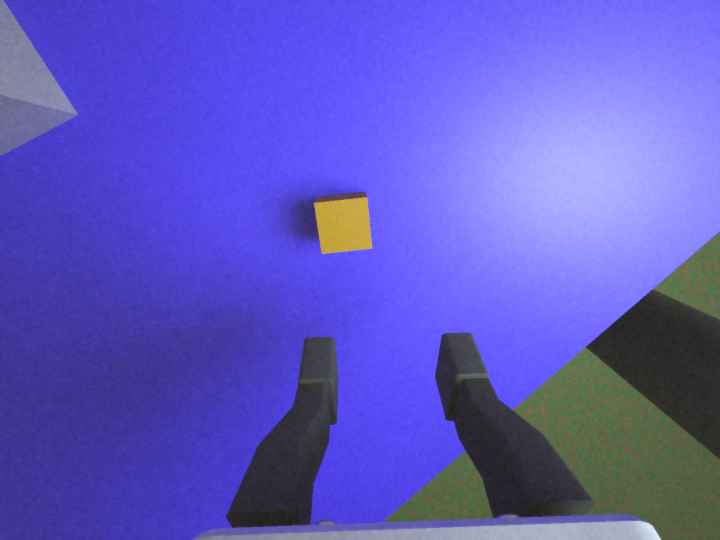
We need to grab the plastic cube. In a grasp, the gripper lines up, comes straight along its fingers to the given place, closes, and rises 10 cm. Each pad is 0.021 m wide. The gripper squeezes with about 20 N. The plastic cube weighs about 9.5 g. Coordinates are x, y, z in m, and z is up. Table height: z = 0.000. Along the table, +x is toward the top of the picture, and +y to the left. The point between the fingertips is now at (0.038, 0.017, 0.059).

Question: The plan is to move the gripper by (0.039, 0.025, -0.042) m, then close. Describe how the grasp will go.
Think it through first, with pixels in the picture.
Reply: Open fingertips: (282, 228) and (364, 226)
Their height above the table: 0.016 m
Way in: a finger hits the plastic cube at (366, 249).
Answer: A finger hits the plastic cube on the way in.
